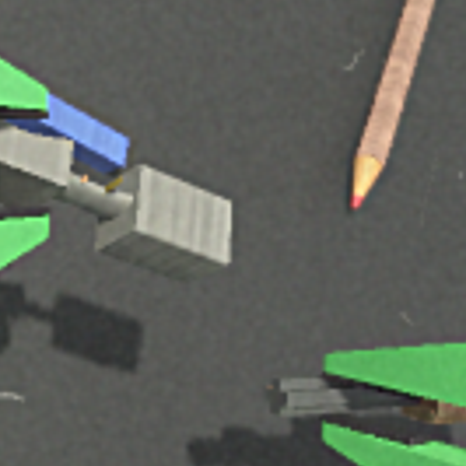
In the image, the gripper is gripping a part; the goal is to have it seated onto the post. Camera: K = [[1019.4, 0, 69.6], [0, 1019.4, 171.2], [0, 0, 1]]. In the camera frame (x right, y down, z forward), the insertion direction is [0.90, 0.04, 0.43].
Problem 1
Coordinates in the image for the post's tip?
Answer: (275, 396)
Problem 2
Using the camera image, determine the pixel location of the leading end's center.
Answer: (209, 243)
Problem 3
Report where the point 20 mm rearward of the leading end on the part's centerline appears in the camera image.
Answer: (116, 207)
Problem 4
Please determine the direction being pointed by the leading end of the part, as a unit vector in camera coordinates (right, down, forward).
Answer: [0.85, 0.34, 0.41]
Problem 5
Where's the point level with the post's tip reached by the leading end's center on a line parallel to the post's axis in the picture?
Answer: (287, 244)
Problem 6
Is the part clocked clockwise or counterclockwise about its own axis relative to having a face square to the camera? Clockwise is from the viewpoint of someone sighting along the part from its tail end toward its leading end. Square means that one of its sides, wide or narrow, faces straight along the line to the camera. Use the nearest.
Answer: counterclockwise
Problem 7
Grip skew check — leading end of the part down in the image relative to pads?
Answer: yes
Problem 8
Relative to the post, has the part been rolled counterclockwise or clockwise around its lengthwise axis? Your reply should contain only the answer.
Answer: counterclockwise
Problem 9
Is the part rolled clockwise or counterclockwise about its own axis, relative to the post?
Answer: counterclockwise
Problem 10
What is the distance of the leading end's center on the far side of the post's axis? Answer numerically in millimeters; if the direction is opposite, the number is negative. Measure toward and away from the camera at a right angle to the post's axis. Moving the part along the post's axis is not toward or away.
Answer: -6.4
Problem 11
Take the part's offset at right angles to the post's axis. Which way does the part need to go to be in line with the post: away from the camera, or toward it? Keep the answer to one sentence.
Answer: It needs to go away from the camera.
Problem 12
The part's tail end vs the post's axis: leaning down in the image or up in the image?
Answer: up
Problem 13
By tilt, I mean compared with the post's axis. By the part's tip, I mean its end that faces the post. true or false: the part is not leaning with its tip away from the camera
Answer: false
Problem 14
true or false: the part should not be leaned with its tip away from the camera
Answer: true
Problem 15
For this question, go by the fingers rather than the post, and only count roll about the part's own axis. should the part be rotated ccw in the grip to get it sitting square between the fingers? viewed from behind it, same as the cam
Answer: no
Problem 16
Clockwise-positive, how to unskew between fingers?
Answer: +23°
